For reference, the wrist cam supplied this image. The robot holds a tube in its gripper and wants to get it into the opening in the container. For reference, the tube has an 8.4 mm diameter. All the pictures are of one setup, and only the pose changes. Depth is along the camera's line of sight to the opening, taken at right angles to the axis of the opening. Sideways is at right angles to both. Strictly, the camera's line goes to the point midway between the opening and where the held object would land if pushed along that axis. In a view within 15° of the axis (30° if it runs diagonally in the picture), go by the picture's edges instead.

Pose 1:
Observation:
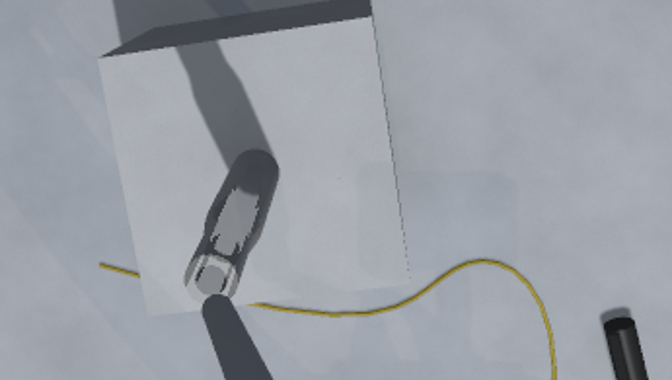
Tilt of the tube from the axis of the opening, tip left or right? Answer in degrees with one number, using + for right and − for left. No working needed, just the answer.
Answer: -8.0
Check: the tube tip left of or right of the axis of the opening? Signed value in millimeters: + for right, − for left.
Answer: 4.6
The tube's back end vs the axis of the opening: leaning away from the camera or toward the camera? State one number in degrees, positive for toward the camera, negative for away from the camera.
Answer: 15.1
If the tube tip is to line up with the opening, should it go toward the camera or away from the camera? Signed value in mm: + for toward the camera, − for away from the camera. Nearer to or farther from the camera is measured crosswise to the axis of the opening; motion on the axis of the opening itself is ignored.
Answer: -3.6
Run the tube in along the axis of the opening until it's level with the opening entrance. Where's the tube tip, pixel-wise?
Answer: (230, 275)

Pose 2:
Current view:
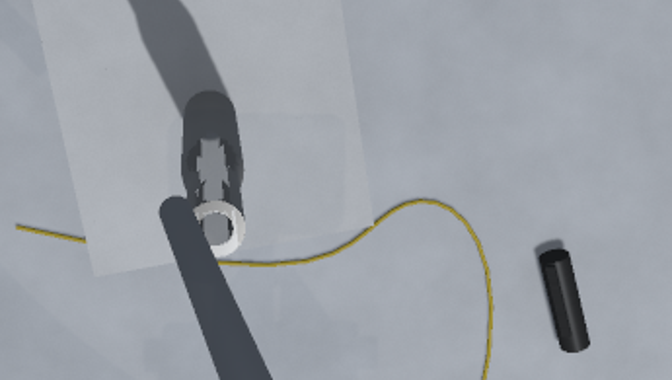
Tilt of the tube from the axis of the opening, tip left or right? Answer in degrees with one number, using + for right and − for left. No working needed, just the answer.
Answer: -8.9
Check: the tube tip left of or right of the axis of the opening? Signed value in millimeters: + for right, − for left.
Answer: -10.4
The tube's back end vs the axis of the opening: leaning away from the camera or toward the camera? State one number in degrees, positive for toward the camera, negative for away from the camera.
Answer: 0.0
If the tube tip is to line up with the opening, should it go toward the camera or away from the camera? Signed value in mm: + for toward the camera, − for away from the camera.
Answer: -5.5
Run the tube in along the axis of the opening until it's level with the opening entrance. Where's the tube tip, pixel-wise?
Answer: (175, 209)

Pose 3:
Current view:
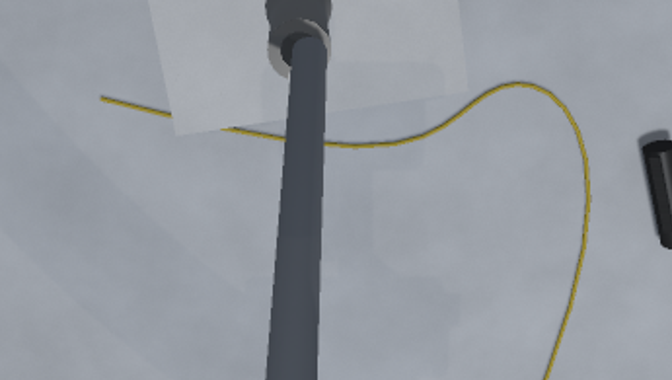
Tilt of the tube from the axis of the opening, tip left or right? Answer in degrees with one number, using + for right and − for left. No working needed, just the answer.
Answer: 2.4
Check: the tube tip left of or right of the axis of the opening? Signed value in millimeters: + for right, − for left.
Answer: 2.5
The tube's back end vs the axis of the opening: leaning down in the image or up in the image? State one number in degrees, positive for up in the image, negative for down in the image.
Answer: -18.7
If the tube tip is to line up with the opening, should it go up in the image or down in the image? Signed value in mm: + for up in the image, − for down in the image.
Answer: -0.4
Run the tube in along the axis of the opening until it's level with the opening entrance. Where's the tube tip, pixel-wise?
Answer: (309, 48)

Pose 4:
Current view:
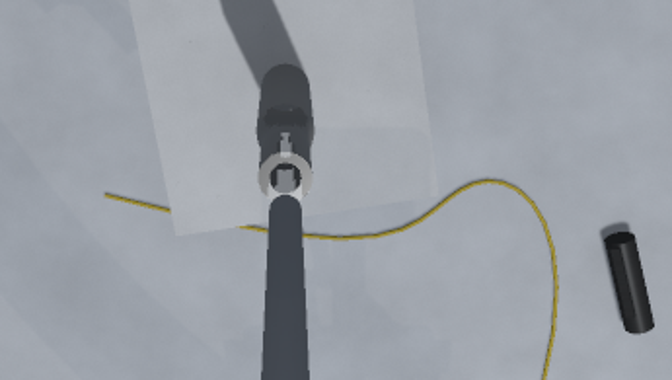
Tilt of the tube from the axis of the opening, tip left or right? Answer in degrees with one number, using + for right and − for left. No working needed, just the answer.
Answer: 0.0
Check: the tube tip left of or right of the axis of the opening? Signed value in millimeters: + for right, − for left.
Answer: 0.0
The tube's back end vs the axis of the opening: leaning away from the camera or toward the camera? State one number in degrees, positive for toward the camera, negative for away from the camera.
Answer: 0.0
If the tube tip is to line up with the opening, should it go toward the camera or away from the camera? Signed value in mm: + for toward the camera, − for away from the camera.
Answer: 0.0
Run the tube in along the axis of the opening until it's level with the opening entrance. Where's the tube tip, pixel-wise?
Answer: (285, 178)

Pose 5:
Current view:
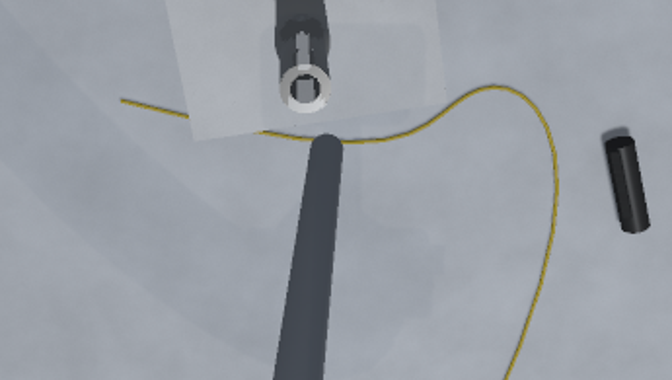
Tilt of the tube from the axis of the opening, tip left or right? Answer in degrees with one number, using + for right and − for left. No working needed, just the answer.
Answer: 5.3
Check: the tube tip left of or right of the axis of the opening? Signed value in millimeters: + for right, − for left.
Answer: 4.5
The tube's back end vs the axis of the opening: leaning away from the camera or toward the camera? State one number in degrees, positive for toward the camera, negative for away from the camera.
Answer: -2.6
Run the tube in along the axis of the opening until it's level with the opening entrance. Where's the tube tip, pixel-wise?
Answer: (320, 87)

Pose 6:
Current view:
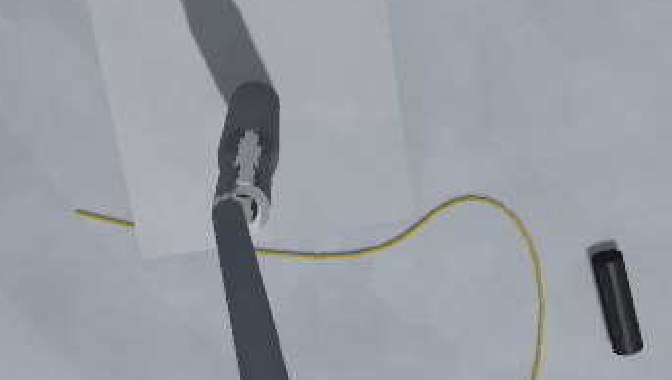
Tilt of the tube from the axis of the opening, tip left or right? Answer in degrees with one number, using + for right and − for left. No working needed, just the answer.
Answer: -7.0
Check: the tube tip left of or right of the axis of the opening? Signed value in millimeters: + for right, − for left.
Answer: -3.3
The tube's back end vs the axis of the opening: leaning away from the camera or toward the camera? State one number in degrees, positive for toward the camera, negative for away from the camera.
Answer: 1.5
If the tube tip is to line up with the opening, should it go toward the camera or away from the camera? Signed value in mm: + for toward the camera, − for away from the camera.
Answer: -2.2
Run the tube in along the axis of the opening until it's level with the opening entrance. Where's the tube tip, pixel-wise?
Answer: (230, 200)

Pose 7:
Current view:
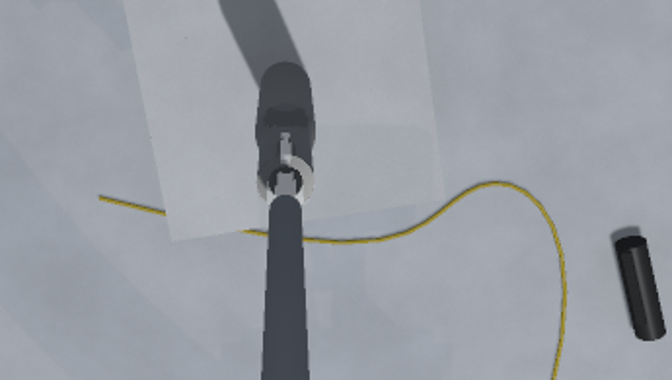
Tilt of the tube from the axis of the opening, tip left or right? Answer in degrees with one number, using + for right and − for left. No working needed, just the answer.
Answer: 0.0
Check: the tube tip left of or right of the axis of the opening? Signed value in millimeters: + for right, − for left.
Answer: 0.0
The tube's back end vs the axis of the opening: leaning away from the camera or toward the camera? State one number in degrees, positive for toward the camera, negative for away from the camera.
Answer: 0.0
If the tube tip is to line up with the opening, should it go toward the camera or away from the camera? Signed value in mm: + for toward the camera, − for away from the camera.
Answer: 3.9
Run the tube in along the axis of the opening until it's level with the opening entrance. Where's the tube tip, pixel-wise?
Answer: (285, 196)

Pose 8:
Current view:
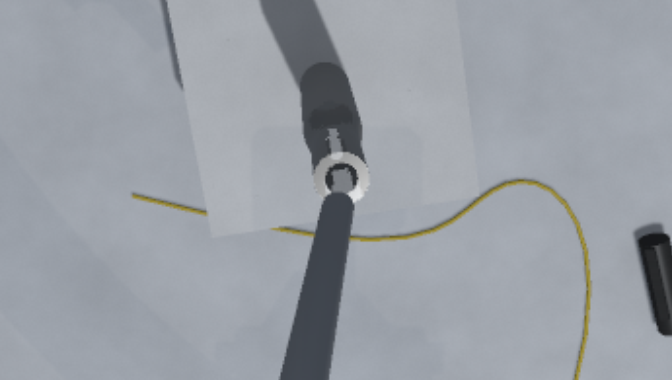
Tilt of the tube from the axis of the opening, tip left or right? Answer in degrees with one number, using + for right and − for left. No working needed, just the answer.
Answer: 6.6
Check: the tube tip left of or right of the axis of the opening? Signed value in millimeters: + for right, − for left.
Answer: -2.2
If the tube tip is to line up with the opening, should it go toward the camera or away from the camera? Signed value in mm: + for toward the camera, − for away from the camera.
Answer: 0.5
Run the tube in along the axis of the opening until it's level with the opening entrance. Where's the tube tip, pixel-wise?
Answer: (334, 181)
